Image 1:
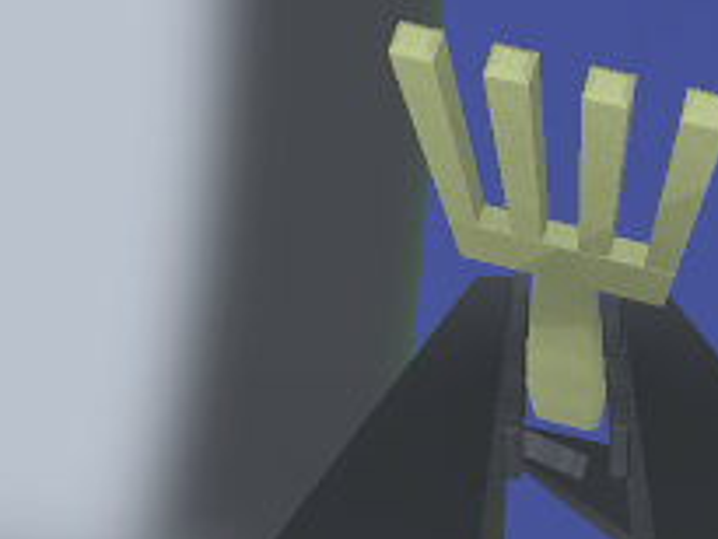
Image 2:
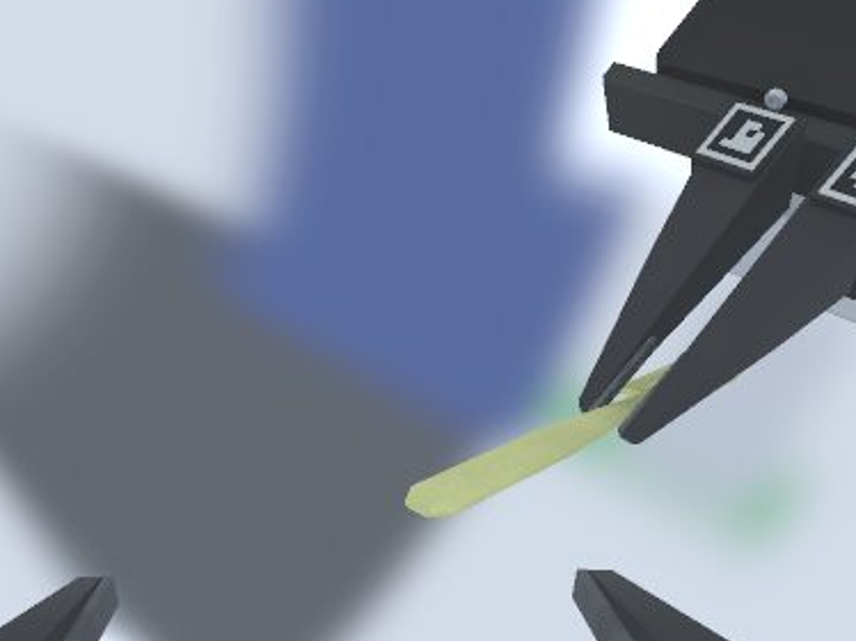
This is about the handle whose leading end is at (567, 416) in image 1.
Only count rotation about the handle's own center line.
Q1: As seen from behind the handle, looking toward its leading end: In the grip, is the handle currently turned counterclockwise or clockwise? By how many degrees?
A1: Clockwise, 15 degrees
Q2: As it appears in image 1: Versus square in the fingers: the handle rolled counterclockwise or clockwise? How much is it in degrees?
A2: Clockwise, 15 degrees
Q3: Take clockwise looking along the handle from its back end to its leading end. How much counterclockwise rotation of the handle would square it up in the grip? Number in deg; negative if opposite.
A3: 15
